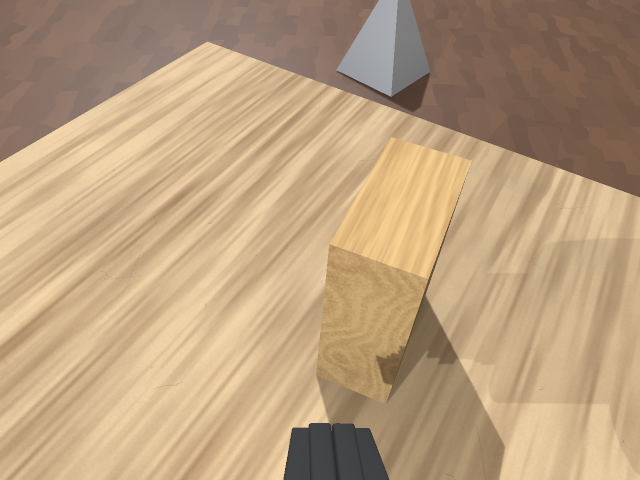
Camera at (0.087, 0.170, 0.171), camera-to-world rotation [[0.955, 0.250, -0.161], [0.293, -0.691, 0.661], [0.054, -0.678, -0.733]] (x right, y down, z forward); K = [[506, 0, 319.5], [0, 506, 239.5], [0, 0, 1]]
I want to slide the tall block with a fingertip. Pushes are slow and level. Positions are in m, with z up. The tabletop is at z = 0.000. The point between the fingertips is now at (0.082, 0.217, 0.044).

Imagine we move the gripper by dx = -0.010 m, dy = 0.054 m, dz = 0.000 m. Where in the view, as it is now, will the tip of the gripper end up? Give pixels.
(347, 276)

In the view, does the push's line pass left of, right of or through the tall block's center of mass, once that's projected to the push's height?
Left of it

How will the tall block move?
It slides, and turns clockwise by about 10° (seen from above).

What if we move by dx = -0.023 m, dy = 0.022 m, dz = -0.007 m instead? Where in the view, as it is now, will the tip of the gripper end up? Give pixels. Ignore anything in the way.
(273, 362)
